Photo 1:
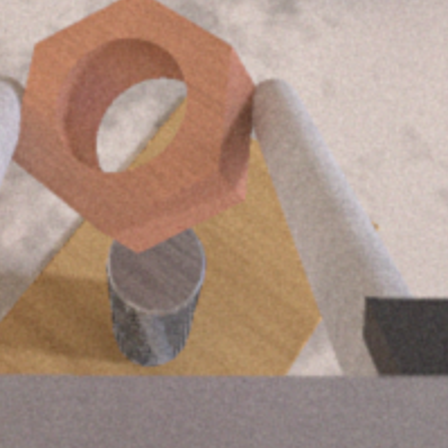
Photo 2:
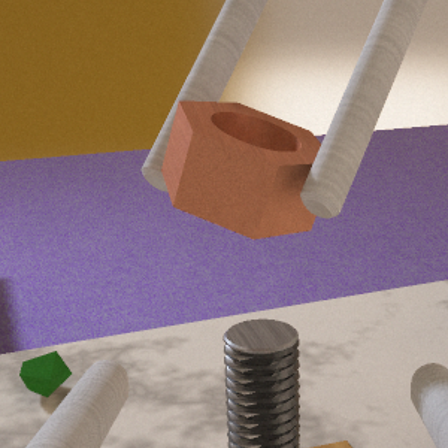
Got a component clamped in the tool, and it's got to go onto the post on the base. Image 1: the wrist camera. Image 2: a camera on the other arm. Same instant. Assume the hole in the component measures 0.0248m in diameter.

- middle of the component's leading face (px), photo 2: (235, 201)
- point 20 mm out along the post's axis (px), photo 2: (259, 272)

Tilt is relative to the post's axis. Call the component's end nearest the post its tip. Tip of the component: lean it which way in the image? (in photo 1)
Left

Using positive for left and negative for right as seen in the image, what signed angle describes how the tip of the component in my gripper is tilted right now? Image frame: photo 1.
-19°

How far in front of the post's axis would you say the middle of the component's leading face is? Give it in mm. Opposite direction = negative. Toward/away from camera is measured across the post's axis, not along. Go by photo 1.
-12.1
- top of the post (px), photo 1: (156, 262)
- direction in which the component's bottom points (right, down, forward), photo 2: [-0.31, 0.83, 0.47]
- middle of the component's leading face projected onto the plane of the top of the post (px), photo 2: (240, 348)
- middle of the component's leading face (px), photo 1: (155, 137)
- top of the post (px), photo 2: (261, 333)

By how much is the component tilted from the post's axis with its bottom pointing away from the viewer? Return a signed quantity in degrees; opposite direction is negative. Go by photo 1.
6
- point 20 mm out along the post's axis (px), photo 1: (158, 236)
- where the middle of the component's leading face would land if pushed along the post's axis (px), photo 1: (151, 210)
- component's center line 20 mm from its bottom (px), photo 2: (256, 132)

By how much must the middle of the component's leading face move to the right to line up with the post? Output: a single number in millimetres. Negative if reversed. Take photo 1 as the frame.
2.0
